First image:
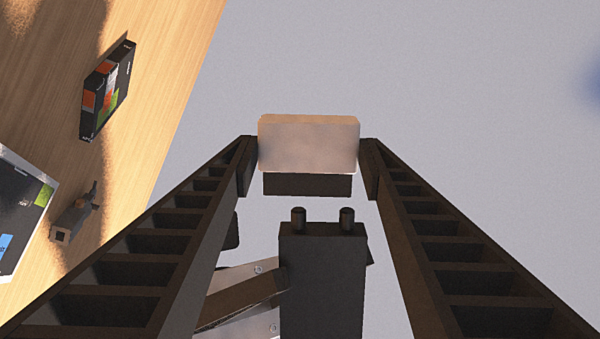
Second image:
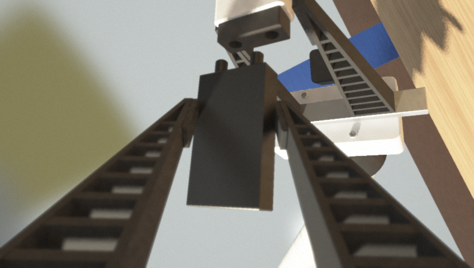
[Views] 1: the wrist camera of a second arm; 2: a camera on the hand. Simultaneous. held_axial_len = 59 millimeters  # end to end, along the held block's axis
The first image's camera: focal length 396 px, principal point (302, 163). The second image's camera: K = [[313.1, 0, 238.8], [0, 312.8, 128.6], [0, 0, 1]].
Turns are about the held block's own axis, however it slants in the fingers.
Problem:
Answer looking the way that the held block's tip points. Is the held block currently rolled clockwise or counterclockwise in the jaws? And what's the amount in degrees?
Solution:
counterclockwise, 31°

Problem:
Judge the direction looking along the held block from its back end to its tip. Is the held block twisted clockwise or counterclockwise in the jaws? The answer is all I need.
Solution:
counterclockwise

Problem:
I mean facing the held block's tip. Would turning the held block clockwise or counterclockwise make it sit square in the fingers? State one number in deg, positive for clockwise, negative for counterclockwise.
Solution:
-31

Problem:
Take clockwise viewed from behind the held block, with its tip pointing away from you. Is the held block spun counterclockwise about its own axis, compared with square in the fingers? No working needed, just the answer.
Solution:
yes
